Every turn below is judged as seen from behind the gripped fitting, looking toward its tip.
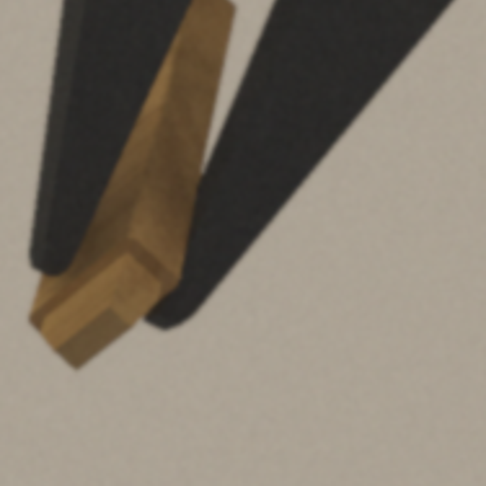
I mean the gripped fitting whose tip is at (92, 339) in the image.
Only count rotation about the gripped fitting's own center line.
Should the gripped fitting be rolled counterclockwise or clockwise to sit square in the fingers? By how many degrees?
clockwise, 18.6°

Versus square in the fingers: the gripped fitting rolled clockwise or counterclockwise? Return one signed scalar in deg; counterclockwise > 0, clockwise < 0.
18.6
